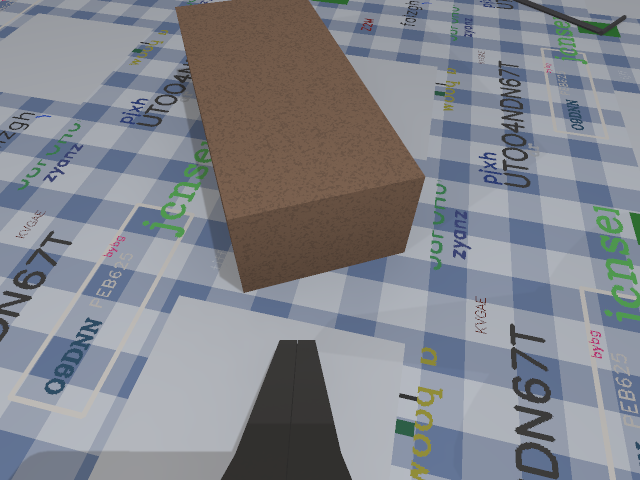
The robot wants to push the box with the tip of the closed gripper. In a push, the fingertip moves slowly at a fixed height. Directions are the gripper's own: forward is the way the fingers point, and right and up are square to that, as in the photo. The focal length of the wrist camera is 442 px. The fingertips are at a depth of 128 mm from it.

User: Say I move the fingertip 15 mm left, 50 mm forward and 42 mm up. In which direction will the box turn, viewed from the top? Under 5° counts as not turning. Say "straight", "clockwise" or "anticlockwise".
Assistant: clockwise

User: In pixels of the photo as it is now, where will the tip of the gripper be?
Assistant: (261, 188)
